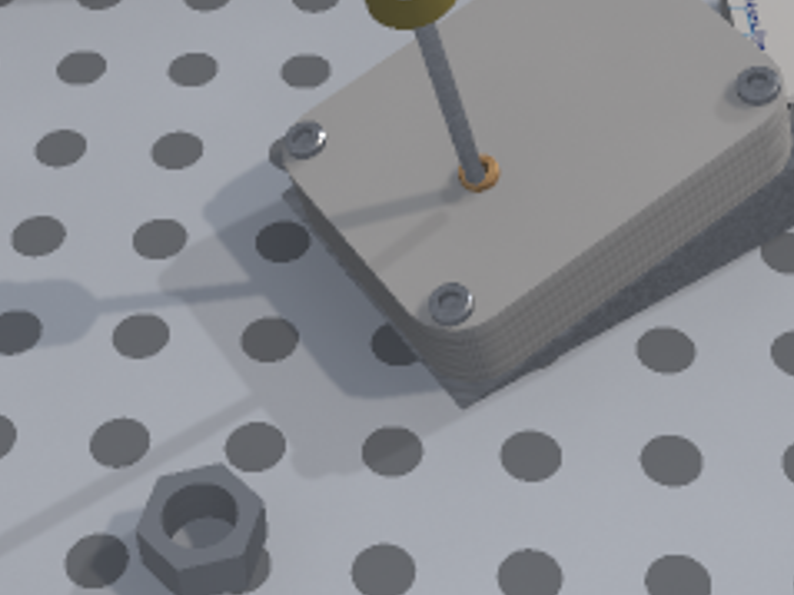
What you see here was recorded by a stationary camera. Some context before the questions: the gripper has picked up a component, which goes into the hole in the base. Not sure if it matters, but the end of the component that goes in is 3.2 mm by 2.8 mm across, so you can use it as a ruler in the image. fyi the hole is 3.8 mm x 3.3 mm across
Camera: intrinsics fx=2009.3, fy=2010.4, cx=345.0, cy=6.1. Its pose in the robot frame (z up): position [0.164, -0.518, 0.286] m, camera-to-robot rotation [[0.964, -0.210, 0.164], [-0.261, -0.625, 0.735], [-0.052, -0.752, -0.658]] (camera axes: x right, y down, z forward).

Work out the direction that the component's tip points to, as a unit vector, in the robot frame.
[0.22, 0.07, -0.97]
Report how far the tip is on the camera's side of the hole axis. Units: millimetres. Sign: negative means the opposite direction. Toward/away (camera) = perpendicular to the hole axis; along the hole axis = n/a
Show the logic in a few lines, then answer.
Tip at [475, 177], hole at [477, 169]
Gap along the axis ≈ 1.2 mm
Pushed straight in, it lands at [477, 182]
Its miss has a component of 12.6 px towards the camera
Scale that way ≈ 5.1 px/mm
Offset = 12.6 / 5.1 = 2.5 mm
=> 2.5
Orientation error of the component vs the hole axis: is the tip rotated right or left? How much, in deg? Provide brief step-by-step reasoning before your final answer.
Tip at [475, 177]
30 mm back along its center line: [434, 56]
If it were straight, that would be at [435, 55]
The difference has a component of 1.2 px left
At about 6.96 px/mm, that's 1.2 / 6.96 = 0.2 mm
Its tail end leans asin(0.2 / 30) = 0° that way
=> 0°
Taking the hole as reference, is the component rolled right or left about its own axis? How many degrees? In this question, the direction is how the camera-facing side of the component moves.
Hard to tell from this view: probably between 31° left and 16° right. I'd look again from closer, or from another side.
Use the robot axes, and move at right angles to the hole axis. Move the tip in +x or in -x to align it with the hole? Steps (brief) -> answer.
Move right ≈ 0.7 mm, along [0.97, -0.08, 0.21]
Move away from the camera ≈ 2.5 mm, along [0.06, 0.99, 0.08]
x: 0.7 × 0.97 + 2.5 × 0.06 = 0.8 mm
=> +x
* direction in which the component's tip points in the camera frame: [0.24, 0.64, 0.73]
